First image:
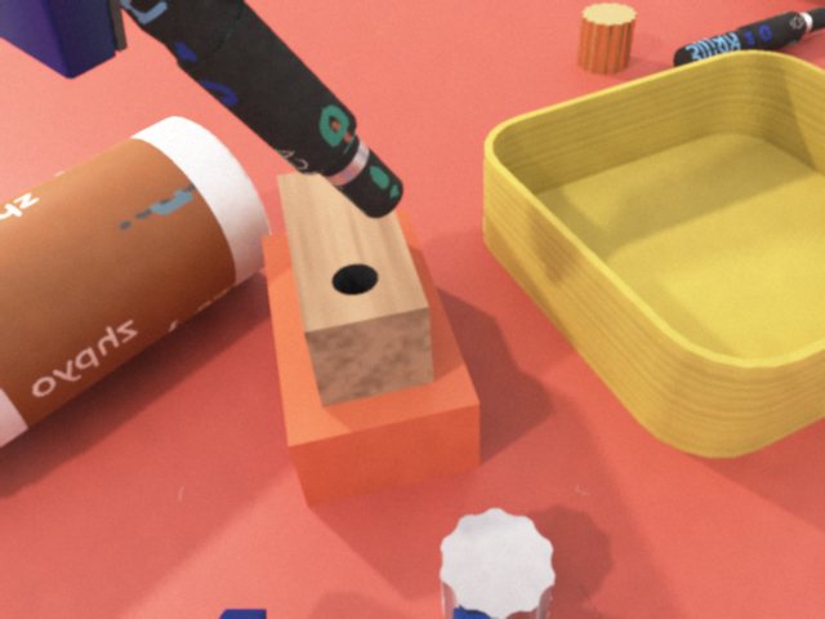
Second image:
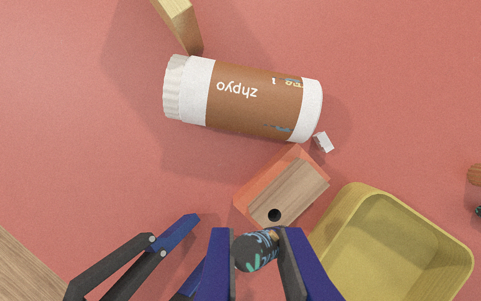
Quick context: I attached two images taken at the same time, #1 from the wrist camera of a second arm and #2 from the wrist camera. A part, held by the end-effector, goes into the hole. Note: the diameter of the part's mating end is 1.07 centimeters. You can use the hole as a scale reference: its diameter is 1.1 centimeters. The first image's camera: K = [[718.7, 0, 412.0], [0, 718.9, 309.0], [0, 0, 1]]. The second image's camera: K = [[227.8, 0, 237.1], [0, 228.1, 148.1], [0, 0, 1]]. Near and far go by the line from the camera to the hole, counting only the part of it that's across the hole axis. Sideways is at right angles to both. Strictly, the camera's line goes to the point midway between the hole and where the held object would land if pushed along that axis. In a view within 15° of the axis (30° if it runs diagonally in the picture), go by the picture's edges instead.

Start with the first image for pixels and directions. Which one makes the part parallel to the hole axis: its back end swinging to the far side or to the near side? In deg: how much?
9 deg to the far side
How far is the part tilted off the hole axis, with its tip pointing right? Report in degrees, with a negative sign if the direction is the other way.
+31
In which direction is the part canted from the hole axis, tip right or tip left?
Right
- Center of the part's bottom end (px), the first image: [384, 198]
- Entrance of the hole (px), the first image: [355, 279]
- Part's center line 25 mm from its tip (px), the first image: [307, 125]
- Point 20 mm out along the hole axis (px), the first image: [344, 209]
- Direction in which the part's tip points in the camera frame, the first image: [0.55, 0.44, 0.71]
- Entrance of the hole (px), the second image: [274, 215]
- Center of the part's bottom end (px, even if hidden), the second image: [288, 235]
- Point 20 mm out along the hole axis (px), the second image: [280, 225]
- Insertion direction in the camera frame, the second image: [-0.05, -0.08, 1.00]
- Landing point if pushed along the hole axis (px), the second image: [281, 223]
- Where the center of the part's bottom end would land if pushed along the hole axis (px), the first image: [392, 272]
